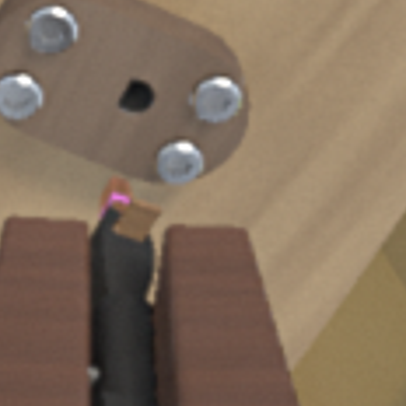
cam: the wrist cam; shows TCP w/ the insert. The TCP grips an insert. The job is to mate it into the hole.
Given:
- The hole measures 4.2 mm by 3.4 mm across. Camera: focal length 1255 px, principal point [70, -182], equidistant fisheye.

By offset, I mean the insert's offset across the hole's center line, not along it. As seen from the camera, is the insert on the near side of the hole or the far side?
far
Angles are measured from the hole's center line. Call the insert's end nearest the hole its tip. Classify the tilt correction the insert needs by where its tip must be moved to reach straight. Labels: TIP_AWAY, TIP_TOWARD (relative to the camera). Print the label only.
TIP_AWAY
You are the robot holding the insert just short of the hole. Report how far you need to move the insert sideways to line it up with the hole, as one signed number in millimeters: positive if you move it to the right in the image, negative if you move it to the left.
+2.5 mm
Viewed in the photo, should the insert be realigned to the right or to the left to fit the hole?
Right
